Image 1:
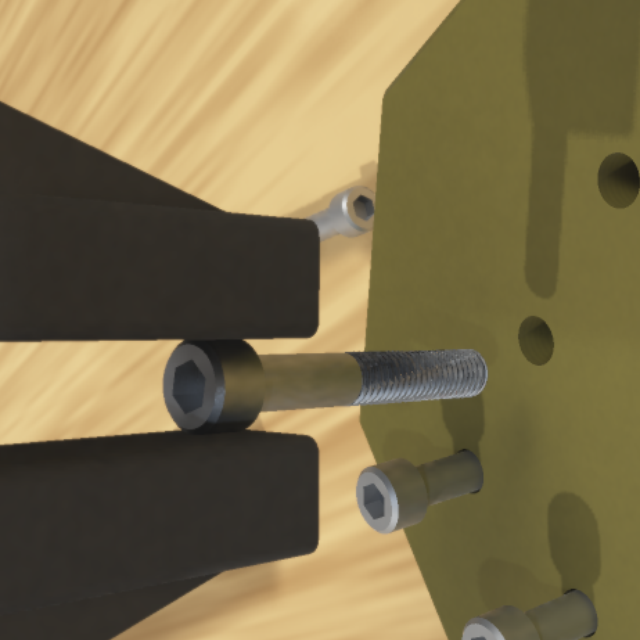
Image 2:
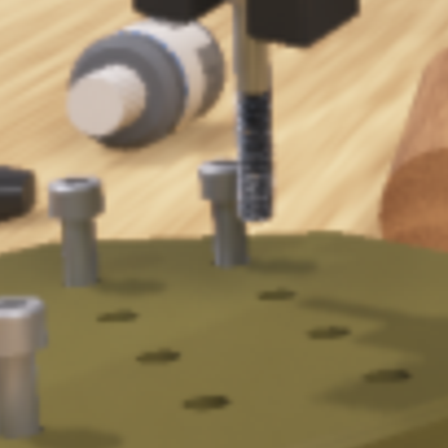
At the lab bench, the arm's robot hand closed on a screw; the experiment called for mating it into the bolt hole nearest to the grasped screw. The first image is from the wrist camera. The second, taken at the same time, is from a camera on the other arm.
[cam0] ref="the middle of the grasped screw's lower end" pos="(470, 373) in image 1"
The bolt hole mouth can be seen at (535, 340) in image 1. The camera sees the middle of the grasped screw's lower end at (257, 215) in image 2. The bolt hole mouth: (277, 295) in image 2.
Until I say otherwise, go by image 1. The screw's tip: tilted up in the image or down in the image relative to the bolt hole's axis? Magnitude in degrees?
down, 7 degrees
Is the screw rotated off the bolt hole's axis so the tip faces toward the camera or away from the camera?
away
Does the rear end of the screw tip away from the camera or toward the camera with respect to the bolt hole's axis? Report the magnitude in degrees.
toward, 13 degrees
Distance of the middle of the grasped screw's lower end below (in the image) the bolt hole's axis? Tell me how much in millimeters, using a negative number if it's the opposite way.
1
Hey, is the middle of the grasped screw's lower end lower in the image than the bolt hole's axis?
yes
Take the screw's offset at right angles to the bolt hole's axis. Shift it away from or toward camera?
Away
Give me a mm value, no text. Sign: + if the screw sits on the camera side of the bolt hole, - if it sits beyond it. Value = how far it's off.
1
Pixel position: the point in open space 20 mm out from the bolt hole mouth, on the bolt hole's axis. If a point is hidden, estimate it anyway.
(347, 386)
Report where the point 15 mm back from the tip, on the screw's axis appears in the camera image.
(340, 379)
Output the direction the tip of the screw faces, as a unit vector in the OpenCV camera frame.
[0.66, 0.00, 0.75]
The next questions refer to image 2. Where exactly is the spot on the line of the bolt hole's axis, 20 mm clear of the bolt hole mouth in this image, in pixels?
(264, 107)
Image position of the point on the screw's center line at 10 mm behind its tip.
(254, 128)
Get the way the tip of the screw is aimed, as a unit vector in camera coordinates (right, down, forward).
[0.03, 0.96, 0.27]
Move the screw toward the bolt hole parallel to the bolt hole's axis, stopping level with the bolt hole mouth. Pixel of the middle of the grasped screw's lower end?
(262, 297)
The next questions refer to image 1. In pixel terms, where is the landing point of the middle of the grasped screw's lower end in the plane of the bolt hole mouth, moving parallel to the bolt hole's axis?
(546, 354)
